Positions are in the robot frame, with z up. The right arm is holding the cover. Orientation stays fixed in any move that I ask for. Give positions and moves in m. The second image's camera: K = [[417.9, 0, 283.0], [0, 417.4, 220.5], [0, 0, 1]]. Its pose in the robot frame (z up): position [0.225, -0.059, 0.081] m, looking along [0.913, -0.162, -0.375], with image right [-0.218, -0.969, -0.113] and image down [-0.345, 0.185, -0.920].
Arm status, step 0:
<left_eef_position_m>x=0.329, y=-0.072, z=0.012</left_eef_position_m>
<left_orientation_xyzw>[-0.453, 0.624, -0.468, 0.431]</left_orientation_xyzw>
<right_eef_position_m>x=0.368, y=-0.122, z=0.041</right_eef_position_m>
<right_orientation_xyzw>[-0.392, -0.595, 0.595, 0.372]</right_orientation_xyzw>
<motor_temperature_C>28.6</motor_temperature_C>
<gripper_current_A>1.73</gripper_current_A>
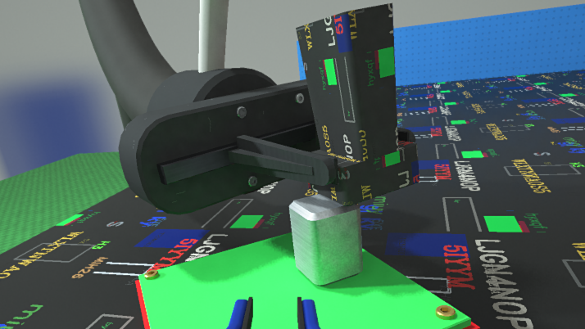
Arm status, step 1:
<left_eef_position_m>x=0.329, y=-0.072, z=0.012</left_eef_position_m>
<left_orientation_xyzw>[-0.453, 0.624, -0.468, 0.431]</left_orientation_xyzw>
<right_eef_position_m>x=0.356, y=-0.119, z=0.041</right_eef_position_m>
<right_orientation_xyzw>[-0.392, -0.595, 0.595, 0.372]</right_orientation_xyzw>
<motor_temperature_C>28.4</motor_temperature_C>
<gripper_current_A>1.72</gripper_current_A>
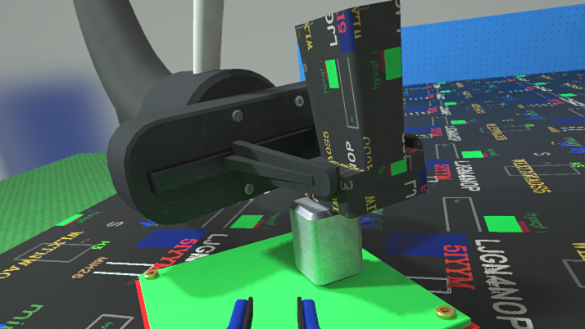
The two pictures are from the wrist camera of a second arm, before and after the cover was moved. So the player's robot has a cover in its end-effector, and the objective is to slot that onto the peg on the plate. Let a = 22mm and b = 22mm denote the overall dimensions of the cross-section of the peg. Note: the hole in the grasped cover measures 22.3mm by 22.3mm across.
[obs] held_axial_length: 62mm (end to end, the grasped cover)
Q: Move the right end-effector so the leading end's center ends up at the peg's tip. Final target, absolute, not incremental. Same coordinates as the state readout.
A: x=0.361, y=-0.104, z=0.039
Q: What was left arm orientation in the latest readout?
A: [-0.453, 0.624, -0.468, 0.431]
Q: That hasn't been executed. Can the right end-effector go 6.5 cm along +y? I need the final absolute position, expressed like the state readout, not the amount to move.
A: x=0.356, y=-0.054, z=0.041
